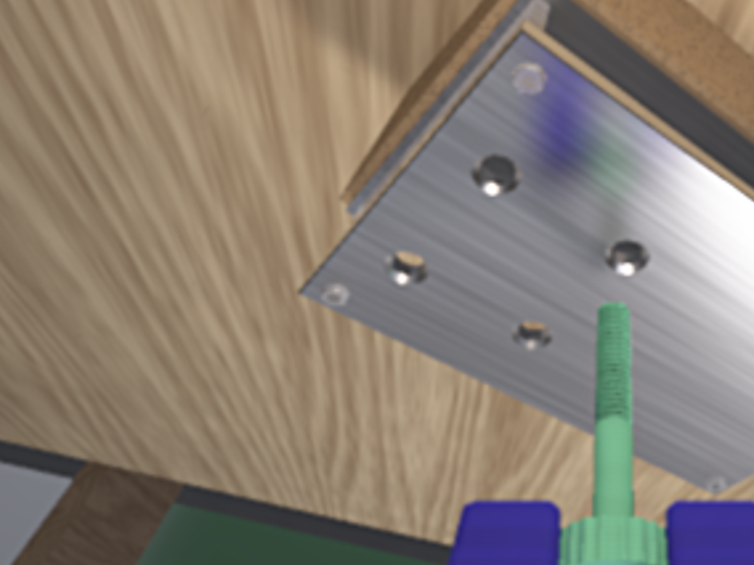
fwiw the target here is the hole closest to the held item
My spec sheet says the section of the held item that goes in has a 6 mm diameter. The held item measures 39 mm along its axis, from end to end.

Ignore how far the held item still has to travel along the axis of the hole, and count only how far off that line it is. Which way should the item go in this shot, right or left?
It should go right.

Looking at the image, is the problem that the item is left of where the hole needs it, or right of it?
It's left of it.

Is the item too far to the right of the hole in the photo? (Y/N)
N

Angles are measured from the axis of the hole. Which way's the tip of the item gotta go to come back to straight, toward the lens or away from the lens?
Away

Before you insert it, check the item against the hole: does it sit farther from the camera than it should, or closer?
Farther

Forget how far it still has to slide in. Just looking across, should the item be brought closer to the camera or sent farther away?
closer

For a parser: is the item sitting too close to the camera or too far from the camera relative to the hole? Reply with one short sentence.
It is too far from the camera.
